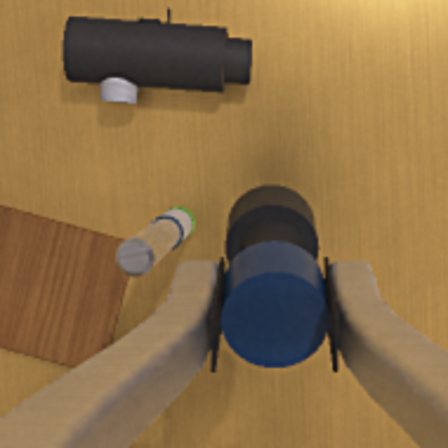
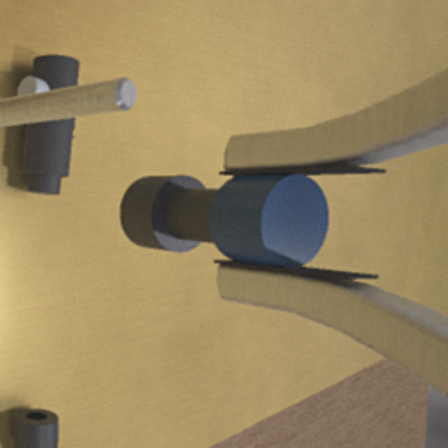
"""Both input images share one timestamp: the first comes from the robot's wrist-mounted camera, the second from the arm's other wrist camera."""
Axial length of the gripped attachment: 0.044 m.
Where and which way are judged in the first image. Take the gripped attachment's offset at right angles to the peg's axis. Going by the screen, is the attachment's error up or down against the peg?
The error is up on the screen.

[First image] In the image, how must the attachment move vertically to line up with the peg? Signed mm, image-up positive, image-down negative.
-7.3 mm

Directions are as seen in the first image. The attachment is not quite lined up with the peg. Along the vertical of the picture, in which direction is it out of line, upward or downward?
Upward

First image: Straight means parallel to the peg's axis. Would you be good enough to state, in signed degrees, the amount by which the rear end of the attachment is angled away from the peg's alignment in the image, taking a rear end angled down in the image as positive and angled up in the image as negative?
+16°

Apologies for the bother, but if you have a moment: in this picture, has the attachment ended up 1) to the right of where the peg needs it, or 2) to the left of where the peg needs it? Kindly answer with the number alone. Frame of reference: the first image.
1

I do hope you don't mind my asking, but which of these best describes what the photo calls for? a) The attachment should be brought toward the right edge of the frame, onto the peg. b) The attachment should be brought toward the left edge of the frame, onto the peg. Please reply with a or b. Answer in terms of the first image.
b
